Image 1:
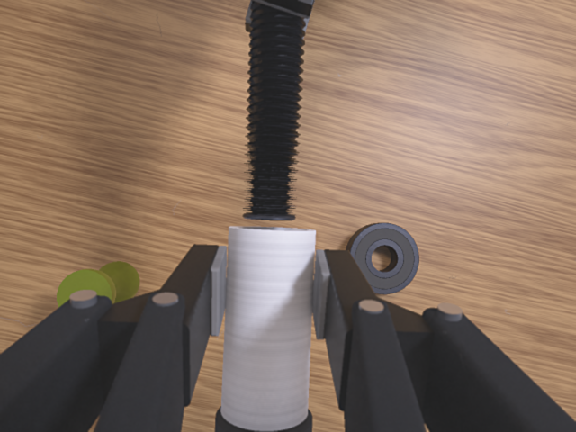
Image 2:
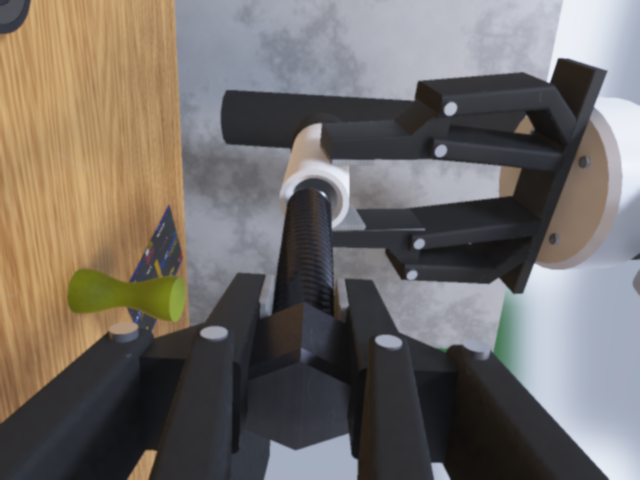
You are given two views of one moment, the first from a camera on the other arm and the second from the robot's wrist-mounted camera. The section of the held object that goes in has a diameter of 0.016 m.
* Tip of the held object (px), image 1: (269, 219)
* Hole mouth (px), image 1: (272, 228)
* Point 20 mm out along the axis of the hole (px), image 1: (275, 158)
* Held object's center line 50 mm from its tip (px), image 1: (277, 41)
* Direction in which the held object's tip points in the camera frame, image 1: [-0.05, 1.00, 0.05]
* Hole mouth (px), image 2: (314, 201)
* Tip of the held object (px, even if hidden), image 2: (308, 207)
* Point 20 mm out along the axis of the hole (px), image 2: (310, 229)
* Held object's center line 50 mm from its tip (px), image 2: (304, 293)
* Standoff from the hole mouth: 3 mm
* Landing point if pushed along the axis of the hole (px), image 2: (309, 204)
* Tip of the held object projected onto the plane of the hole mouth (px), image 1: (268, 228)
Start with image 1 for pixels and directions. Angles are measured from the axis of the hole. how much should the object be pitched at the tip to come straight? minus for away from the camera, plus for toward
+2°
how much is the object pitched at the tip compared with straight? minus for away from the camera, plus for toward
-2°
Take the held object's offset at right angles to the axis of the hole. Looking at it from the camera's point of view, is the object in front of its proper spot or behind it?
behind
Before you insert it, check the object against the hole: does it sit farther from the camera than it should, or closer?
Farther
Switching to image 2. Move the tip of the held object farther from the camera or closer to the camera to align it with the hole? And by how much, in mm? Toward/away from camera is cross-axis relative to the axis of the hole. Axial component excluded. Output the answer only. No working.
Closer, 1 mm
